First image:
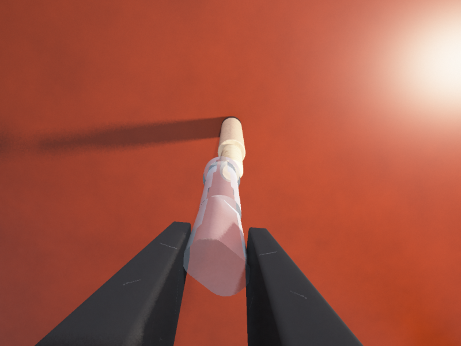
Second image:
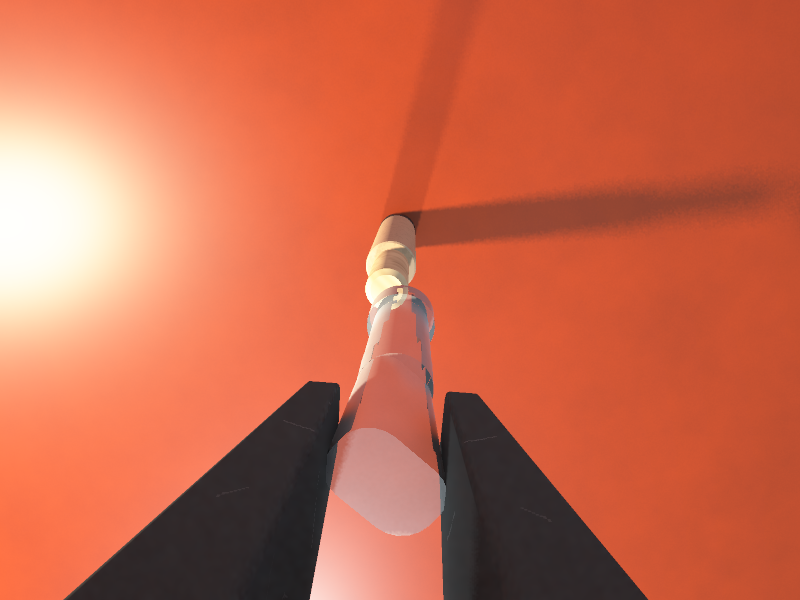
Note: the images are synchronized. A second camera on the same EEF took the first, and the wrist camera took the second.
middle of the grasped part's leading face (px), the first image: (221, 173)
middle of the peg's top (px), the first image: (231, 171)
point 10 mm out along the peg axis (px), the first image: (231, 177)
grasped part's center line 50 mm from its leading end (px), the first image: (219, 213)
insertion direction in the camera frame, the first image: [0.02, -0.34, 0.94]
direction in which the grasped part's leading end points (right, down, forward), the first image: [0.01, -0.31, 0.95]
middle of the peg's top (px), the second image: (386, 290)
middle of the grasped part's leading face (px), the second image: (401, 316)
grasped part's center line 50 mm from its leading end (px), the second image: (395, 385)
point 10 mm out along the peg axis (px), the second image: (385, 298)
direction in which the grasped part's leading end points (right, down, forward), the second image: [0.03, -0.27, 0.96]
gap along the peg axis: 14.7 mm
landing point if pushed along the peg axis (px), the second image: (402, 303)
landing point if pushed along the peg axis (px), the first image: (222, 165)
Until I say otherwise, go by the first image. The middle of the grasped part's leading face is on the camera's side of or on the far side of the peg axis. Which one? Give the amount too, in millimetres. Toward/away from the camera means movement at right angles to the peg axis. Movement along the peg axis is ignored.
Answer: camera's side, 3.9 mm
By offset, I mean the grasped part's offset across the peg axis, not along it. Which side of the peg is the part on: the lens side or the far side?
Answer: the lens side
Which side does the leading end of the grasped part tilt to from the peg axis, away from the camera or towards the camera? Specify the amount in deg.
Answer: away, 1°
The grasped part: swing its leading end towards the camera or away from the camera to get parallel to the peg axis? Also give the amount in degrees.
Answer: towards, 1°
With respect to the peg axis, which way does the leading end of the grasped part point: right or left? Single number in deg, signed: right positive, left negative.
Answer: -1
